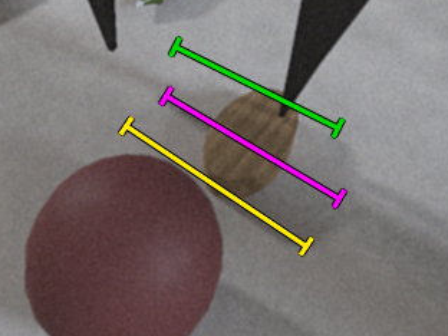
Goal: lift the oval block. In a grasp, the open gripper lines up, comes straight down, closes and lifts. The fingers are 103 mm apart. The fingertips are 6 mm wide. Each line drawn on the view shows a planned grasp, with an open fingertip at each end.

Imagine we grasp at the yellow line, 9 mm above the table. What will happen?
A finger catches its edge, and pushes it aside.
